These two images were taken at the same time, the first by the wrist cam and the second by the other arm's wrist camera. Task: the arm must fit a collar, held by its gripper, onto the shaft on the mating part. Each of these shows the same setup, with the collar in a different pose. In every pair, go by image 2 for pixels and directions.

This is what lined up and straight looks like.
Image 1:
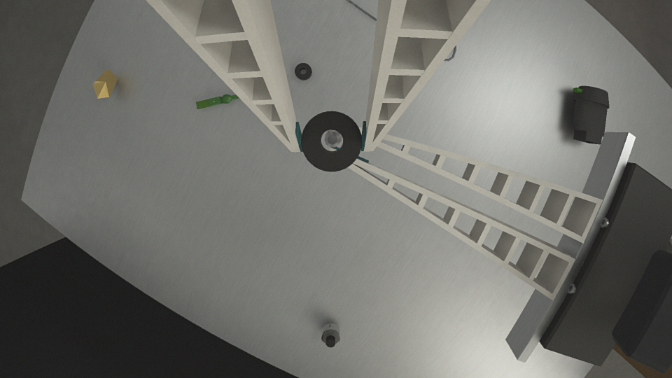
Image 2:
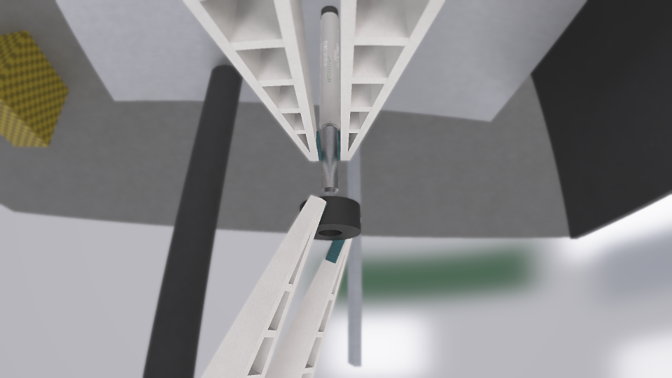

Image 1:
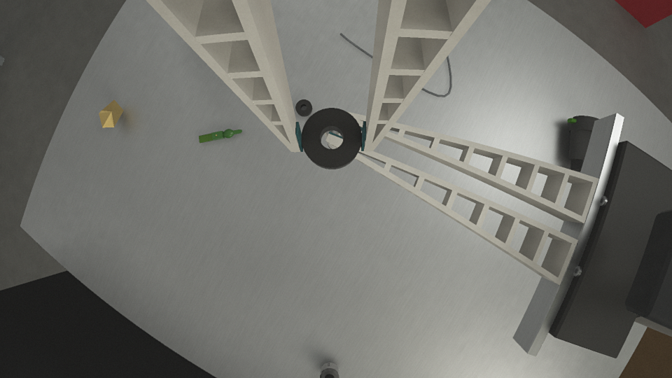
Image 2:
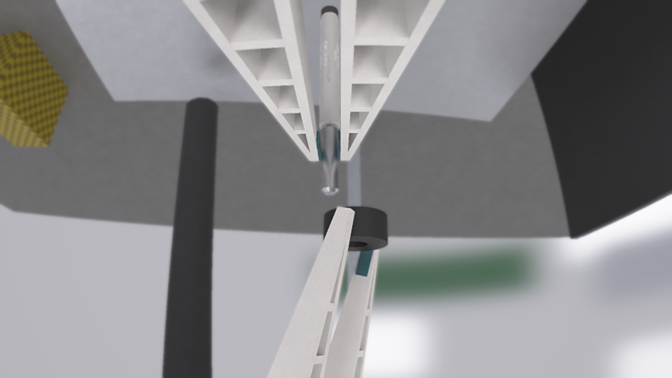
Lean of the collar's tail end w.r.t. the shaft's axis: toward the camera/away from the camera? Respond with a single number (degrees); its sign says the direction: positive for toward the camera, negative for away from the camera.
0
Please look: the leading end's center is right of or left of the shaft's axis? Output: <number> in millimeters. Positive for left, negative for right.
-8.8
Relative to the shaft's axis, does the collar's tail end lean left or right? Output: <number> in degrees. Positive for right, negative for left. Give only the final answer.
-2
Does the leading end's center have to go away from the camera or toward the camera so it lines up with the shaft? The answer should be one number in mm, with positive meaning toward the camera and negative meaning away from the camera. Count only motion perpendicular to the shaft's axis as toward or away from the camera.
-4.7
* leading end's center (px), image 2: (355, 216)
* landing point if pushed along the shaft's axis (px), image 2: (354, 187)
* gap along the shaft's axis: 10.4 mm
